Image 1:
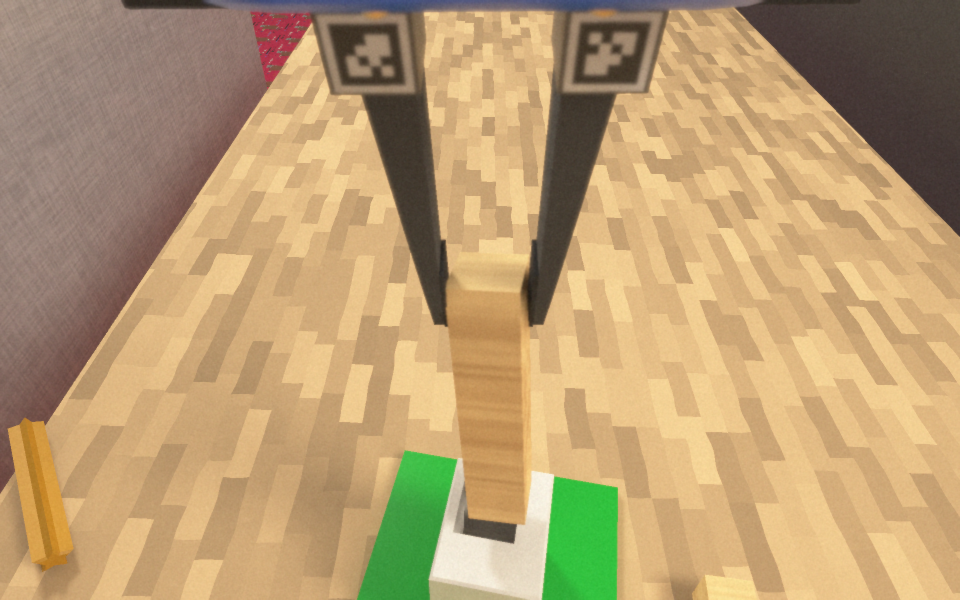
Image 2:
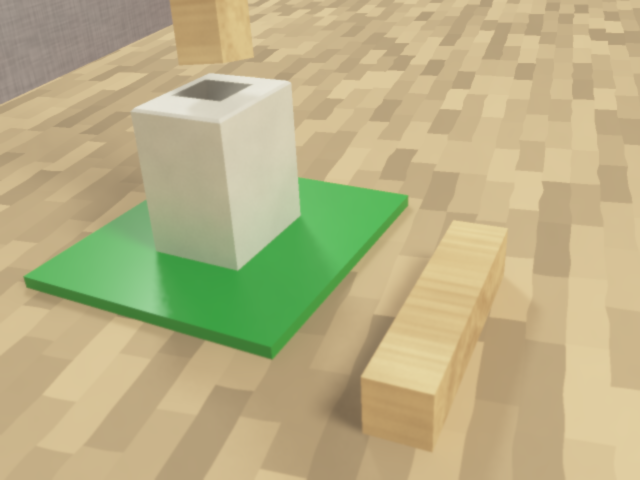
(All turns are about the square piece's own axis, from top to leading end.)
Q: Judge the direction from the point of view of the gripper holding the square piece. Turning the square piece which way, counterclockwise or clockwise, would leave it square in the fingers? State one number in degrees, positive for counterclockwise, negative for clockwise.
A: 10
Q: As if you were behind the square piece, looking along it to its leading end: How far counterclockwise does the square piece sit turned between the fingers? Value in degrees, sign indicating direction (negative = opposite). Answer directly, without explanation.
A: -10
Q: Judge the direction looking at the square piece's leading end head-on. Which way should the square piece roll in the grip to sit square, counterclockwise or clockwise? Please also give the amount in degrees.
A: clockwise, 10°
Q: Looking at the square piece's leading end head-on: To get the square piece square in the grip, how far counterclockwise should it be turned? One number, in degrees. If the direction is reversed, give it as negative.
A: -10
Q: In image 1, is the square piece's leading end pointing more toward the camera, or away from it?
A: away
